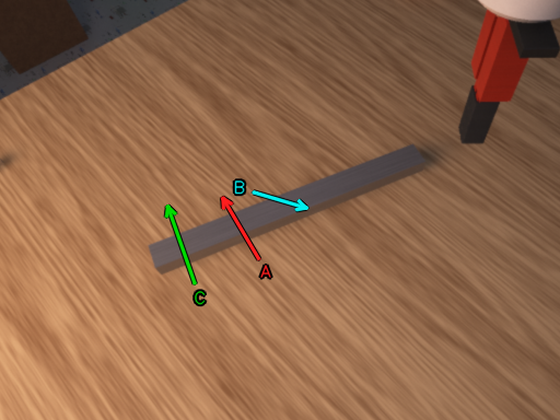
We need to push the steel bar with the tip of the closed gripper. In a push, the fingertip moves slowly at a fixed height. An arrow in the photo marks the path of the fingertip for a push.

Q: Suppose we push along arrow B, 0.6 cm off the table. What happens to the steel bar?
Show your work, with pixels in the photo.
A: The push goes from [253, 192] to [306, 207].
In the photo, it goes mostly right.
The center of mass is at [294, 205].
The push's line passes through the center of mass.
Pushing right, through the center of mass, slides it with almost no turn.
Answer: It slides along with almost no turn.
